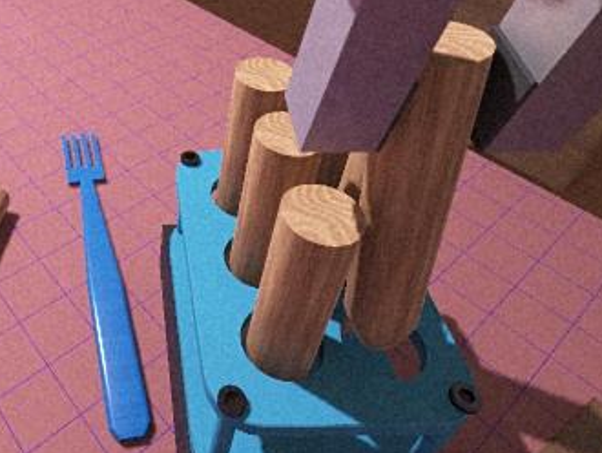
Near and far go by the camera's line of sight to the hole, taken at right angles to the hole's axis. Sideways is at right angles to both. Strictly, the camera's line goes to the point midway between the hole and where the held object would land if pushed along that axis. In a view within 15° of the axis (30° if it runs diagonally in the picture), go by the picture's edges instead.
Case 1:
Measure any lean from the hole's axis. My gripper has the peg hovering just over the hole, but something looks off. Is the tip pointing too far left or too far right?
Too far right.
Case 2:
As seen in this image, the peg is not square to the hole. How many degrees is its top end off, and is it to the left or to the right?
8 degrees, to the left
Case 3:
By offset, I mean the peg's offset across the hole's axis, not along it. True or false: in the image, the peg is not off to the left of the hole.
False
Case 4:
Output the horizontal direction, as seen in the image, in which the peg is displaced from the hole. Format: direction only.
left
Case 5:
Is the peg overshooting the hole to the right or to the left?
left
